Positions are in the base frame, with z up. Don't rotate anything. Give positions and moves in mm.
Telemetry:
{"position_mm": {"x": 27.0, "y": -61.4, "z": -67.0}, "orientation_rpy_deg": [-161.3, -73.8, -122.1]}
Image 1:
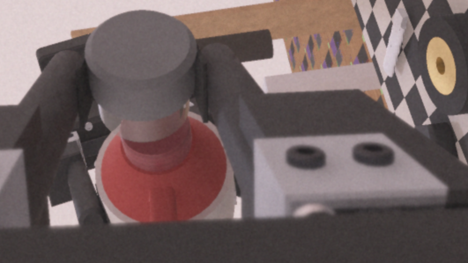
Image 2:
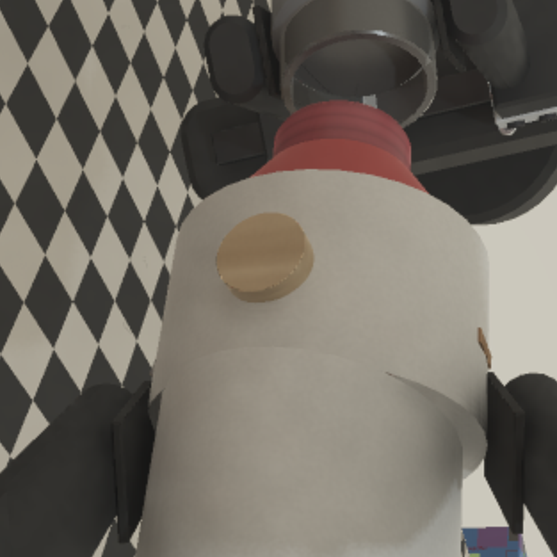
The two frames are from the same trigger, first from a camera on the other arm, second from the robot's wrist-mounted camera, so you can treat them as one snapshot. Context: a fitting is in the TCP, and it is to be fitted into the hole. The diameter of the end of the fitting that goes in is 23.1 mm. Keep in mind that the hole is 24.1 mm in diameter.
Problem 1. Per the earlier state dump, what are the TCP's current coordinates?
{"x": 27.0, "y": -61.4, "z": -67.0}

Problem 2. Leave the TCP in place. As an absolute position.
{"x": 27.0, "y": -61.4, "z": -67.0}
